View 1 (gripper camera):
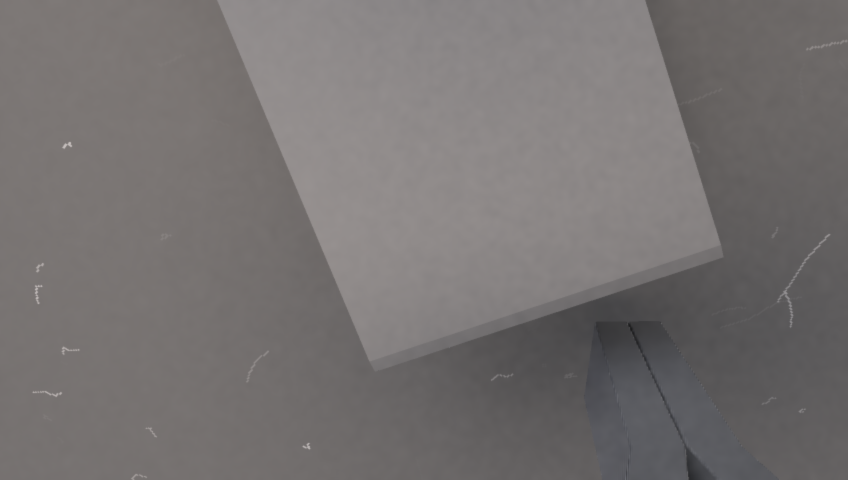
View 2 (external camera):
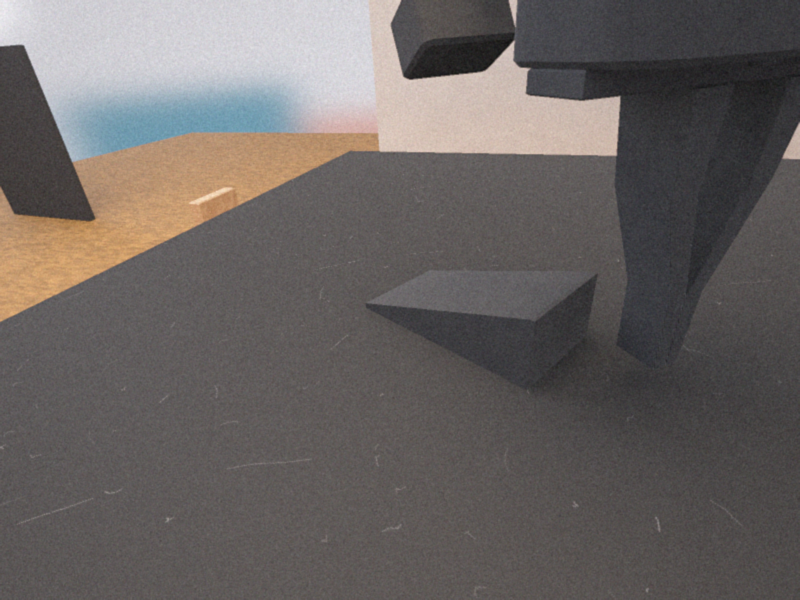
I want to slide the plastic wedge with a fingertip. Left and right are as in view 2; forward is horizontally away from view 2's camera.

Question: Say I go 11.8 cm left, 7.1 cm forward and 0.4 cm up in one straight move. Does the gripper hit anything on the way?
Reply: Yes
